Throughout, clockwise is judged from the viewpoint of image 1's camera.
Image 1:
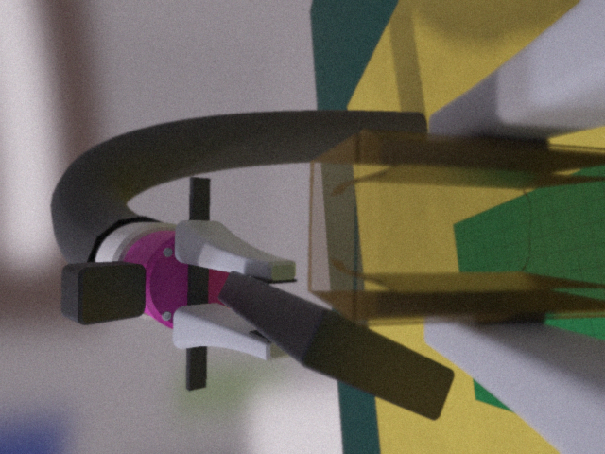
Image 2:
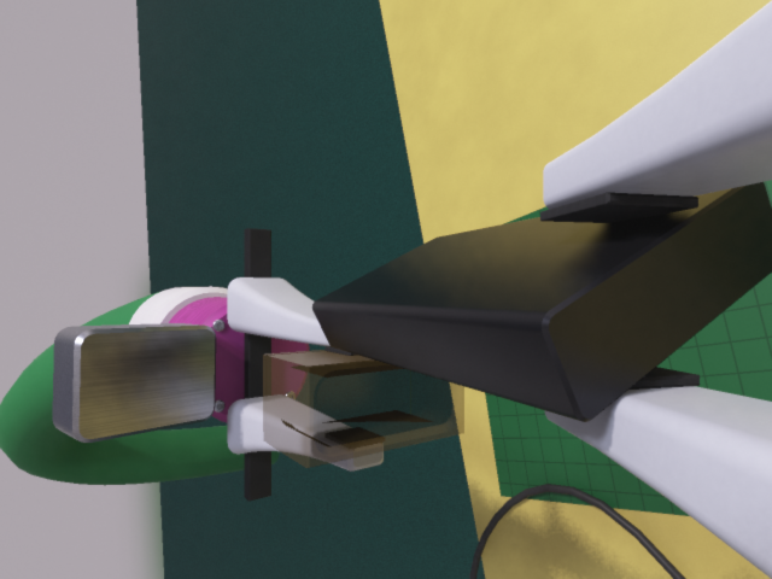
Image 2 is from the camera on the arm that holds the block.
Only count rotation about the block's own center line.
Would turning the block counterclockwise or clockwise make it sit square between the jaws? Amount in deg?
26 degrees counterclockwise

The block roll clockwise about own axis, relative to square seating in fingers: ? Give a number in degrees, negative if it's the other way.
26
